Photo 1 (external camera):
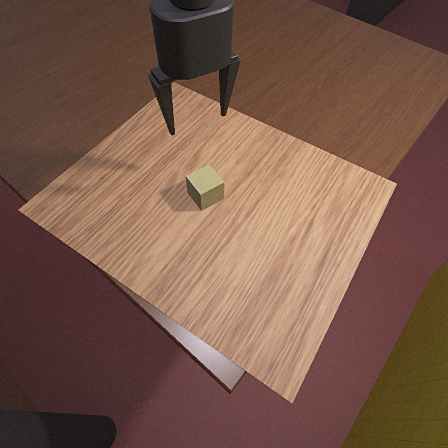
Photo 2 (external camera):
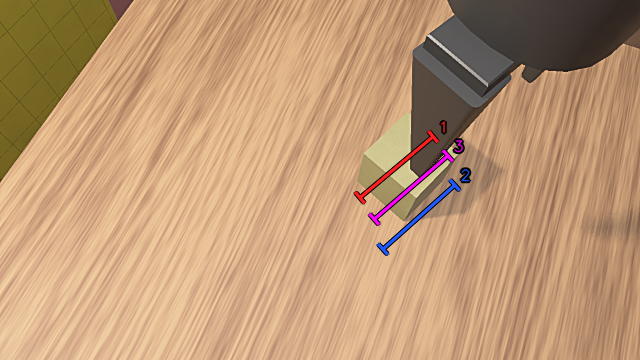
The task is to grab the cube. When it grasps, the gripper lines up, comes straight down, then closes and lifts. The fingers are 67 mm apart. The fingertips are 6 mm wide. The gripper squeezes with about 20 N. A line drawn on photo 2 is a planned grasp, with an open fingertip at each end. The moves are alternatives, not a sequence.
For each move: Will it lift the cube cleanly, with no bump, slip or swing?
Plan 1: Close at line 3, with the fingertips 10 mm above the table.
Yes.
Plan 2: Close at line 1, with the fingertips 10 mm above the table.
Yes.
